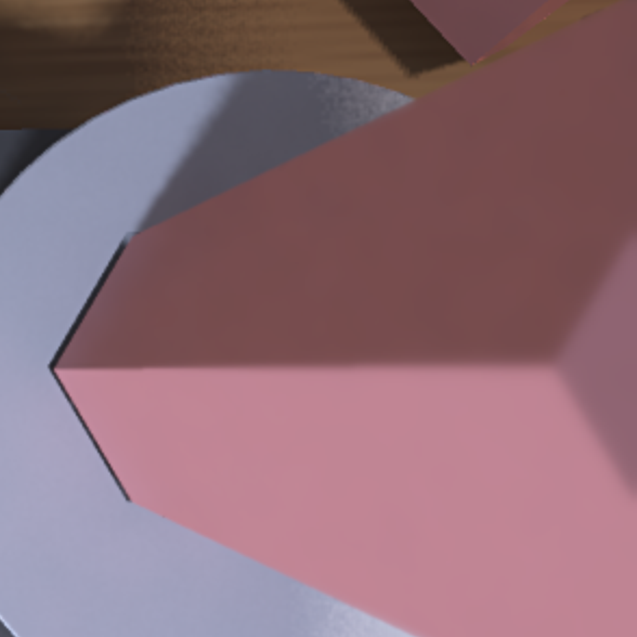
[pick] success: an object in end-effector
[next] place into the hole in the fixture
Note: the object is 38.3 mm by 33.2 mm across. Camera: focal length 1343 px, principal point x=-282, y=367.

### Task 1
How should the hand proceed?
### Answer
It's lined up and straight, so slide it straight in.
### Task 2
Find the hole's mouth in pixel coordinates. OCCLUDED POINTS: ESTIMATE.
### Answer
x=207, y=366
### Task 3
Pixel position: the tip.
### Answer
x=211, y=369
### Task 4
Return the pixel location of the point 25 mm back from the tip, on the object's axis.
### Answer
x=274, y=369
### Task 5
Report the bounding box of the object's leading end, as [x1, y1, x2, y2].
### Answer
[63, 235, 362, 503]
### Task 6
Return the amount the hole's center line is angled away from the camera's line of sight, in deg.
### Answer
14
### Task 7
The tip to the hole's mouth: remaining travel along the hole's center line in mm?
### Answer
Hard to tell when looking along the axis: roughly 0 to 18 mm. A look from the side would help.
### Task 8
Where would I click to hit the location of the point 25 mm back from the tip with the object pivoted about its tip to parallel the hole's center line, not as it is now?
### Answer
x=274, y=369
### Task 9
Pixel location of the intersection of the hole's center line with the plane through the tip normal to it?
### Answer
x=210, y=366
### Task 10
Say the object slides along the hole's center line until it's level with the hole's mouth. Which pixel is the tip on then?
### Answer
x=208, y=369
